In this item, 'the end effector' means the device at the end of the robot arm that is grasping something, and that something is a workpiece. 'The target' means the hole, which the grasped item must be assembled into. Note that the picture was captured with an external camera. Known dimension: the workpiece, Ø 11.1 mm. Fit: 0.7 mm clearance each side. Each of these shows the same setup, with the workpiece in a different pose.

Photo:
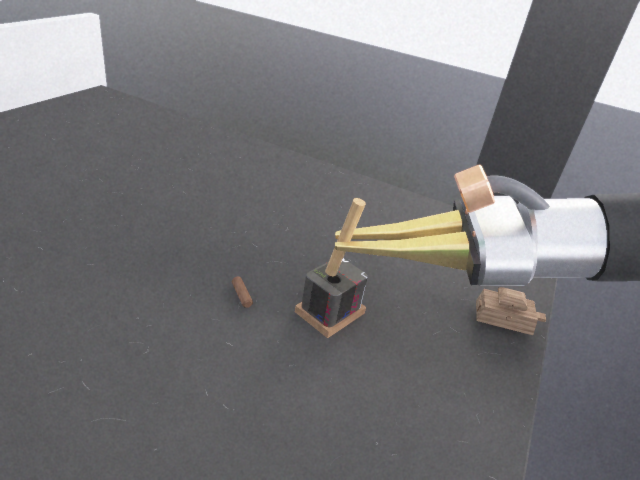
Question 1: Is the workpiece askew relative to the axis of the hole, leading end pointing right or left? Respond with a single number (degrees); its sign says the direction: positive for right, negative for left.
-9

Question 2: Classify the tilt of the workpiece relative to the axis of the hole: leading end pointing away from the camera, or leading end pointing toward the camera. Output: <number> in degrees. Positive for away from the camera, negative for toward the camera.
1
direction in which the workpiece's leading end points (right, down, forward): [-0.28, 0.77, 0.58]

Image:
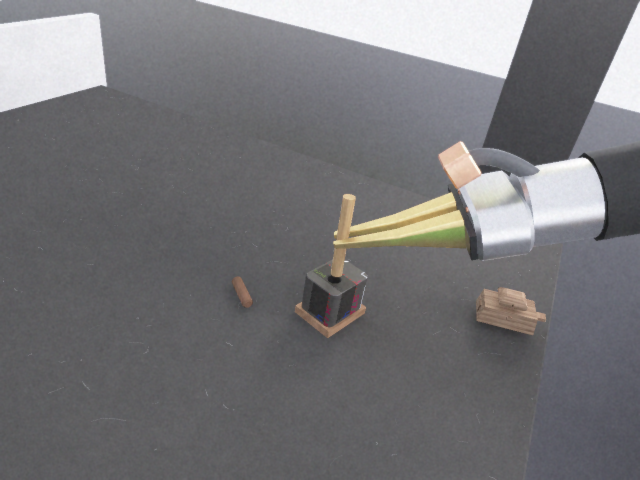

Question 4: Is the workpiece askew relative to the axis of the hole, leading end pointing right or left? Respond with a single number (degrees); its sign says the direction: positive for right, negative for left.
1

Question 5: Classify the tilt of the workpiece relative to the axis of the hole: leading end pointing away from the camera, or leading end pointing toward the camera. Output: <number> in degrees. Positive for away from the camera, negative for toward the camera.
-3
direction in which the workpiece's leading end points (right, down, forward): [-0.12, 0.84, 0.52]

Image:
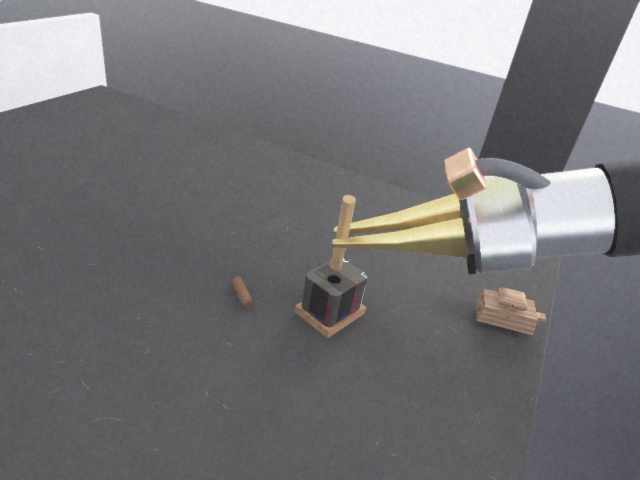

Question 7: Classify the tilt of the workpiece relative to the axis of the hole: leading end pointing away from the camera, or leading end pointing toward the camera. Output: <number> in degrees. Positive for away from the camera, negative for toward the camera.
9
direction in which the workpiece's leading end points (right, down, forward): [-0.11, 0.73, 0.68]
